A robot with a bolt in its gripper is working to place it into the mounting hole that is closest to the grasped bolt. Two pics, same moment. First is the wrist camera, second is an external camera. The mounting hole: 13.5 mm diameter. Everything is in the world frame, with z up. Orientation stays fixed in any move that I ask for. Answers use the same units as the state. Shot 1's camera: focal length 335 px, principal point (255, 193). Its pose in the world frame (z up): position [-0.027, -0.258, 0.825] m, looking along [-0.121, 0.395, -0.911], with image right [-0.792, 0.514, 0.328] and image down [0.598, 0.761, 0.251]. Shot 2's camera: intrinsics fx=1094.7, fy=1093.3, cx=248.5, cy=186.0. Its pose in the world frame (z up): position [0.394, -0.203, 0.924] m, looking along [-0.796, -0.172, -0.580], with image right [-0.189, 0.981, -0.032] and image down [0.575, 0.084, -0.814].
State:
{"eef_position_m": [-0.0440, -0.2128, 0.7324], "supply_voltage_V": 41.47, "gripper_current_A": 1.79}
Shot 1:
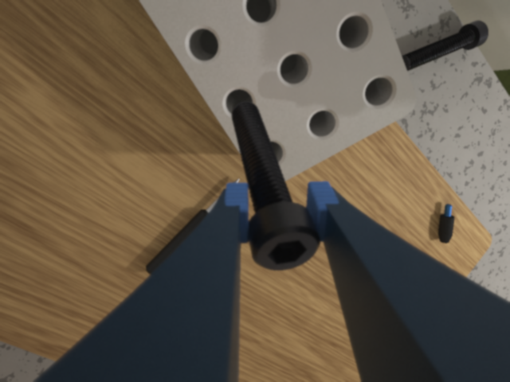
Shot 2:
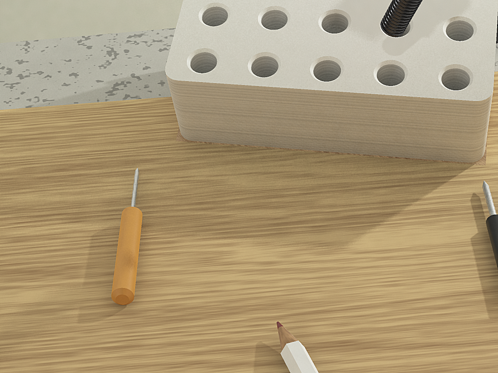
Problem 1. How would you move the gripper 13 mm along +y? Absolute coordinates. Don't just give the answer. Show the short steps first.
Now at [-0.0440, -0.2128, 0.7324]
Move by [0.0000, 0.0130, 0.0000]
x: -0.0440 + 0.0000 = -0.0440
y: -0.2128 + 0.0130 = -0.1998
z: 0.7324 + 0.0000 = 0.7324
Answer: [-0.0440, -0.1998, 0.7324]
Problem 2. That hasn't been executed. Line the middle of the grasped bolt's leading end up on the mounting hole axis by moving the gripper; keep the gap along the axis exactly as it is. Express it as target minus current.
[0.0033, 0.0000, -0.0013]
